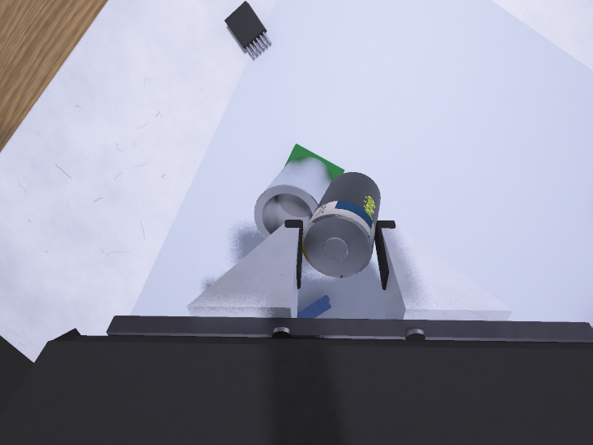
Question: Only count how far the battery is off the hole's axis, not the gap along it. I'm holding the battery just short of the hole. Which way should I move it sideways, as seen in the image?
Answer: Left.
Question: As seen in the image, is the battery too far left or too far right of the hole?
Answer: Too far right
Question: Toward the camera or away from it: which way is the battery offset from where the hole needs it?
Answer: Toward
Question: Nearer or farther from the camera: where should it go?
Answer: farther
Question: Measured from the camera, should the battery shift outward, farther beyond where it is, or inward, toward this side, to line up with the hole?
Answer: Outward
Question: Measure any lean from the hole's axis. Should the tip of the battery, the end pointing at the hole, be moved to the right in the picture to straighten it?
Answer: No
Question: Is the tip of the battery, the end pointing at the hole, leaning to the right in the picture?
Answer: Yes
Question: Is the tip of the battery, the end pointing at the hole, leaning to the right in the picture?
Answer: Yes
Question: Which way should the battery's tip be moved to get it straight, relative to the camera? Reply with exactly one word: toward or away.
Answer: away
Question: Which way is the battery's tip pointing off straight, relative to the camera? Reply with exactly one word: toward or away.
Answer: toward
